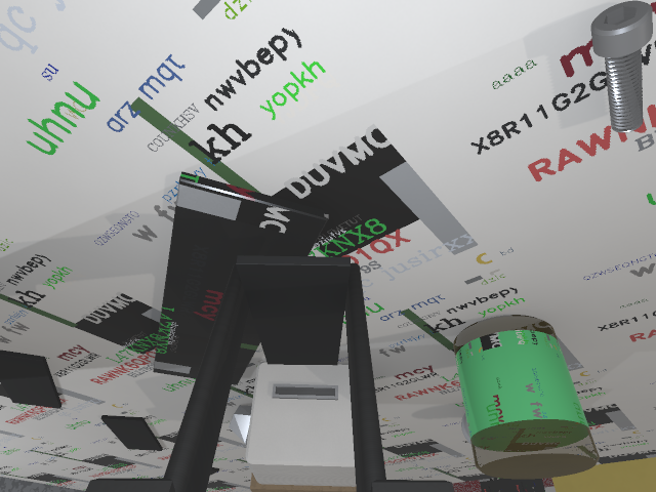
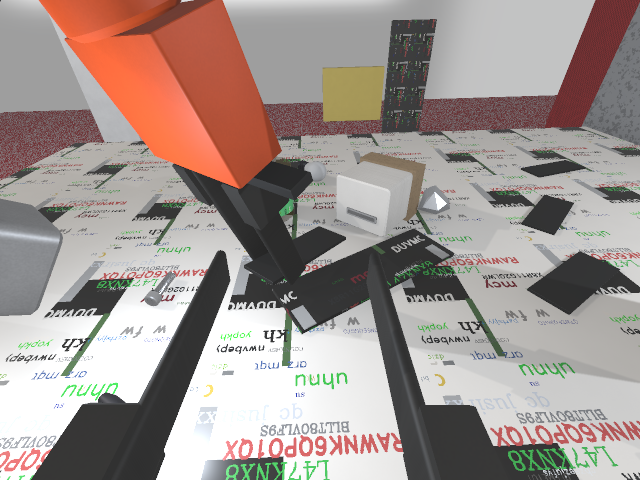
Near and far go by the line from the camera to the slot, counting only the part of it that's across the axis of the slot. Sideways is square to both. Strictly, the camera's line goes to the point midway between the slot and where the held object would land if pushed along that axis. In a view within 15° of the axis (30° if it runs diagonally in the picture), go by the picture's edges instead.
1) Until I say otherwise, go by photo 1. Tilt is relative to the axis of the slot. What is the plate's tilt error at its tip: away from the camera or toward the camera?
The tip is off by 6.9° away from the camera.
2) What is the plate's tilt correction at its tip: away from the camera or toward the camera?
The tip needs 6.9° toward the camera.
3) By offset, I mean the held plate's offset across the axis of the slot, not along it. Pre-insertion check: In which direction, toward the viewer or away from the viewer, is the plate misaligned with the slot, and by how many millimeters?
Toward the viewer, 5.6 mm
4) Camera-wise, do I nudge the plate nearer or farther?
farther
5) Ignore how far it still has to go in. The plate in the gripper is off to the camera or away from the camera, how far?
To the camera, 5.6 mm.
